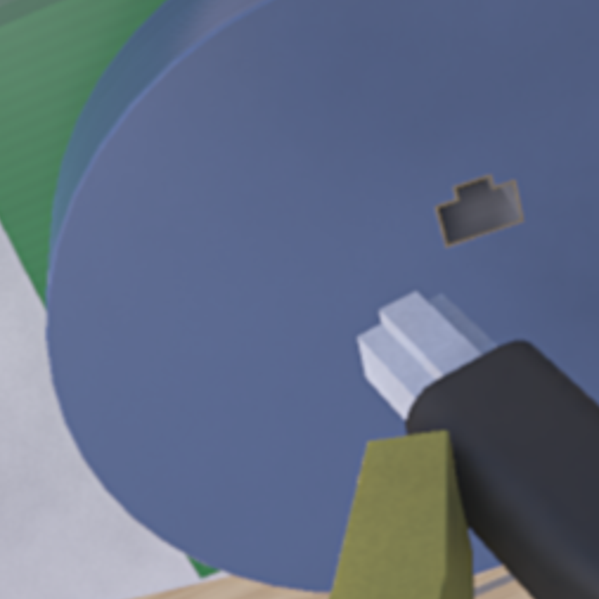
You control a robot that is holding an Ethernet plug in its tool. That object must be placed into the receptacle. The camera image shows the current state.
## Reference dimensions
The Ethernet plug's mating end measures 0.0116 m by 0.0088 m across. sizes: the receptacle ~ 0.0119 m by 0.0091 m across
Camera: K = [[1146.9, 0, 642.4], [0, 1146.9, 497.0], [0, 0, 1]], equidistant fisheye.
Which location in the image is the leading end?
[402, 334]

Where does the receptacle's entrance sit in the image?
[480, 213]

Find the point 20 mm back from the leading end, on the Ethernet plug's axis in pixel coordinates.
[498, 431]

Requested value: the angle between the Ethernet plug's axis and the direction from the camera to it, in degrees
47

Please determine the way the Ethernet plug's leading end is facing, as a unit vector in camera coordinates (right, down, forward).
[-0.64, -0.61, 0.48]

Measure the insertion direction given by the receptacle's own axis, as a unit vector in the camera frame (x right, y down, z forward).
[-0.38, -0.66, 0.65]

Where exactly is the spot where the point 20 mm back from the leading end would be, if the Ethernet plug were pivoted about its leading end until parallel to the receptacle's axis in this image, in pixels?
[445, 438]

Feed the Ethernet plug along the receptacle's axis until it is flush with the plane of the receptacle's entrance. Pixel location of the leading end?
[349, 198]

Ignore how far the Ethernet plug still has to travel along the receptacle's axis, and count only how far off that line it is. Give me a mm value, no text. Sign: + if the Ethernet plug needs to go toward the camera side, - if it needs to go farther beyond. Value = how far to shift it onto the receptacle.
-12.4

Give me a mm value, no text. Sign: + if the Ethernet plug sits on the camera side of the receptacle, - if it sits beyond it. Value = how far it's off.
12.4

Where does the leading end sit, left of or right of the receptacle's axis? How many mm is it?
16.1 mm left

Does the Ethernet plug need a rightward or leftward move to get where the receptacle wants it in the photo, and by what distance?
Rightward, 16.1 mm

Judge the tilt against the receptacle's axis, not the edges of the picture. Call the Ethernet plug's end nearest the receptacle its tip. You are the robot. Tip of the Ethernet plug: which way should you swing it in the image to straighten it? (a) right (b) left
a

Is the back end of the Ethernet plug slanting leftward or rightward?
It slants rightward.

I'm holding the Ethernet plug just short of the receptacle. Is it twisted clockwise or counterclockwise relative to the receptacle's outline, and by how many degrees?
Clockwise, 5 degrees.

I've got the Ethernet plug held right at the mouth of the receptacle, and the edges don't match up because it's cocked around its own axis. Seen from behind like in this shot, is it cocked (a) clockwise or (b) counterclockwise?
a

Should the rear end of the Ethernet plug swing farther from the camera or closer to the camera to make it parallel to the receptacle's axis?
Closer
